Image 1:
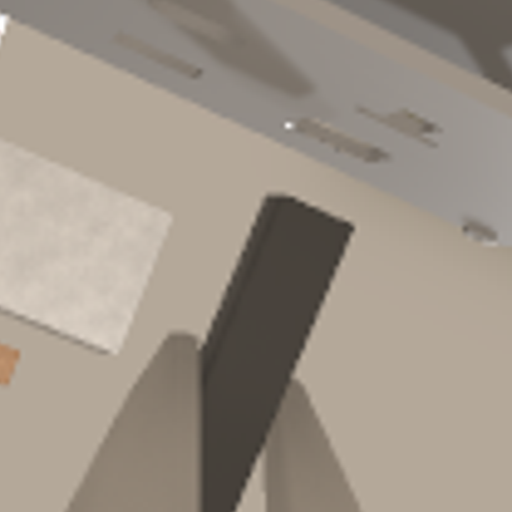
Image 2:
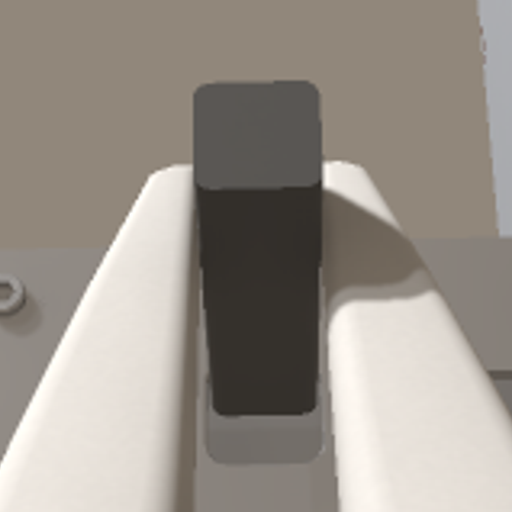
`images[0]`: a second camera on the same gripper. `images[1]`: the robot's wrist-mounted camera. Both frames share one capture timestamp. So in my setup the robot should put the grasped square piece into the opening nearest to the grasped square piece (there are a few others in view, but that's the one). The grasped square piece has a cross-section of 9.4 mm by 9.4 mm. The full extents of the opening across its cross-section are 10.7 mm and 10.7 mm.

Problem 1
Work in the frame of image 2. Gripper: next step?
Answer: It's lined up and straight, so slide it straight in.
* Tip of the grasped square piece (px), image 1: (309, 210)
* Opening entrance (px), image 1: (338, 140)
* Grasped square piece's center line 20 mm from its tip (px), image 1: (241, 372)
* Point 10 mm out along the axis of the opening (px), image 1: (304, 221)
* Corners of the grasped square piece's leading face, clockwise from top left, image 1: (262, 195), (283, 192), (358, 226), (333, 227)
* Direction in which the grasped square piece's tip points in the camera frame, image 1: [0.39, -0.92, -0.01]
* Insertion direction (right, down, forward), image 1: [0.39, -0.92, -0.01]
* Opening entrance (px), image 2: (264, 410)
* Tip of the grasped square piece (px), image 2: (263, 367)
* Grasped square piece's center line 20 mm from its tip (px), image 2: (260, 253)
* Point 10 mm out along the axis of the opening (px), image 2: (263, 360)
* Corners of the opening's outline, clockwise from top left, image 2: (206, 360), (319, 357), (324, 461), (207, 464)
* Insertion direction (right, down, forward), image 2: [0.02, 0.54, 0.84]
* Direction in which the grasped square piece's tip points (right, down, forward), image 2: [0.02, 0.54, 0.84]
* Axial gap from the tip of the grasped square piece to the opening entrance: 9 mm
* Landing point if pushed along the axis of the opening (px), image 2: (264, 410)
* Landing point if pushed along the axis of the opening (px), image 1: (338, 140)
